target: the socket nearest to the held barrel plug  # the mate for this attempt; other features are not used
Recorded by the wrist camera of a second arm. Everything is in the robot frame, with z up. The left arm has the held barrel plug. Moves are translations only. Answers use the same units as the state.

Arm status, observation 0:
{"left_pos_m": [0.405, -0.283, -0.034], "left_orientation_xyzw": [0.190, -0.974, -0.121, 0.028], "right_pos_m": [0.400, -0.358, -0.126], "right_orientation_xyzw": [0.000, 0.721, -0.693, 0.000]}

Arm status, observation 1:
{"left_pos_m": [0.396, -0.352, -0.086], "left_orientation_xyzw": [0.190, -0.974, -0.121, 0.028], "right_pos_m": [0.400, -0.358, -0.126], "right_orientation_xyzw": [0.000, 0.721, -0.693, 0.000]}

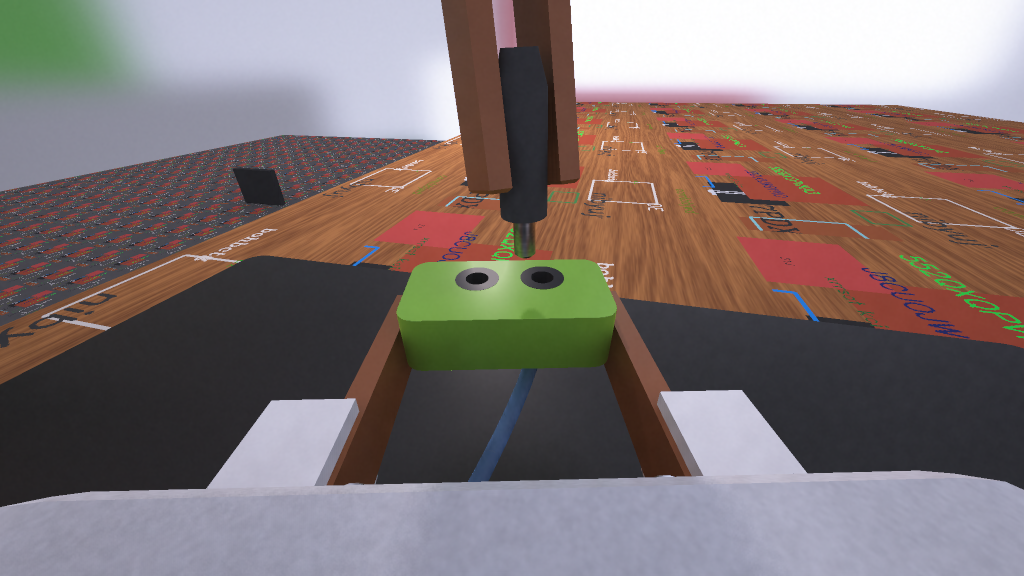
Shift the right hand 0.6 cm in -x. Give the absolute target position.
[0.394, -0.358, -0.126]
